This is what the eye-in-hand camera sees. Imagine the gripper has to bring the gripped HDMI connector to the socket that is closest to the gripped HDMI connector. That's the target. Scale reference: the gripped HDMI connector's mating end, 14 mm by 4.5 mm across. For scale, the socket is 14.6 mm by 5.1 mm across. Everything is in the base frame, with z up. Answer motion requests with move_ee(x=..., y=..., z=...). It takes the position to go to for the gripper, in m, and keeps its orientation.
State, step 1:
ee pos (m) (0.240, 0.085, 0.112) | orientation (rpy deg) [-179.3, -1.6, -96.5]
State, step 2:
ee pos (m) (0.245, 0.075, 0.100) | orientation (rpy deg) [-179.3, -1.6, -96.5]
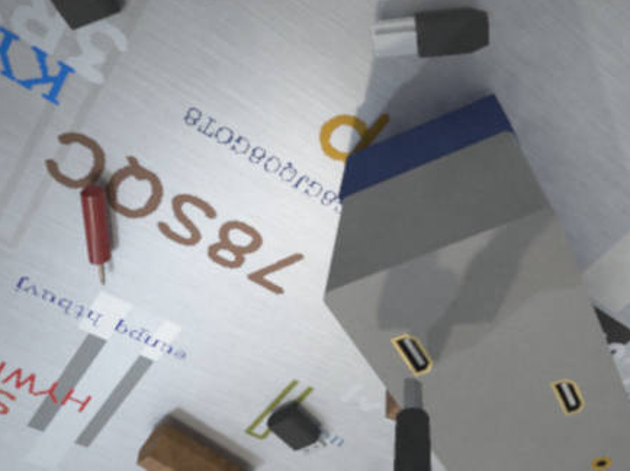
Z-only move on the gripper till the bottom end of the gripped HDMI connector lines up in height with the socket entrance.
move_ee(x=0.245, y=0.075, z=0.092)

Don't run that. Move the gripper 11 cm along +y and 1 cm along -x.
move_ee(x=0.235, y=0.185, z=0.100)
